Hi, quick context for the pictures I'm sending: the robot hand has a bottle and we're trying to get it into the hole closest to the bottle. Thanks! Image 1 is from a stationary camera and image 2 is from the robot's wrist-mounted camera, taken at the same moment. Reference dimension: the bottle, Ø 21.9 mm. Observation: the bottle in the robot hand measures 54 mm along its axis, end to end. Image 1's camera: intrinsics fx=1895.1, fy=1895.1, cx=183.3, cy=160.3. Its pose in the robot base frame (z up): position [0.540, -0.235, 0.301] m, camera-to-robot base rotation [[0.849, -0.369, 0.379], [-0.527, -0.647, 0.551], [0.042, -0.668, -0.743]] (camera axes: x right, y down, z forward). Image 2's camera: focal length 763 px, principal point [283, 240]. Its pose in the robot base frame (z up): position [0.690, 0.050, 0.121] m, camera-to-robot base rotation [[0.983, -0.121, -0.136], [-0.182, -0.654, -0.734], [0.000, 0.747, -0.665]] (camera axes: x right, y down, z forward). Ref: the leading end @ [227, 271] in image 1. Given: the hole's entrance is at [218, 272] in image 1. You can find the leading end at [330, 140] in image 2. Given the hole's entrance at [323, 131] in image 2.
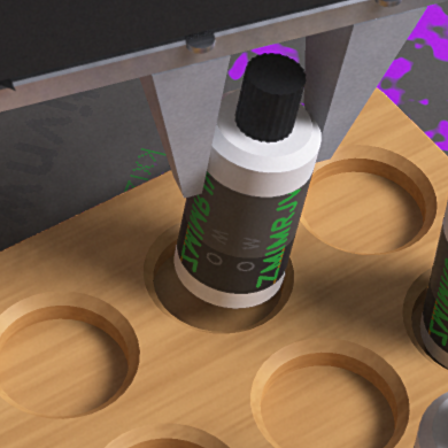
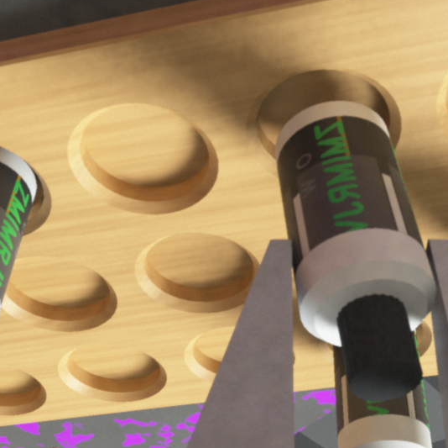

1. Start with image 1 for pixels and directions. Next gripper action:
Tilt the bottle's back end 6° to the left and 3° toward the viewer, pivoting on its leading end. Shift the bottle 2 mm to the left. Then push it straight in.
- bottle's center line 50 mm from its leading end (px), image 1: [272, 89]
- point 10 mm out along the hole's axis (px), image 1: [221, 240]
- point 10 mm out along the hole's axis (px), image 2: [325, 167]
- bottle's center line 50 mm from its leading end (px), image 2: [381, 359]
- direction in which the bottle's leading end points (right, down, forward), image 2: [-0.11, -0.74, 0.66]
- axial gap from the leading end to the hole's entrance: 1 mm
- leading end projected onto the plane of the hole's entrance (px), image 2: [329, 136]
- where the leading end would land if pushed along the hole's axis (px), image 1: [227, 275]
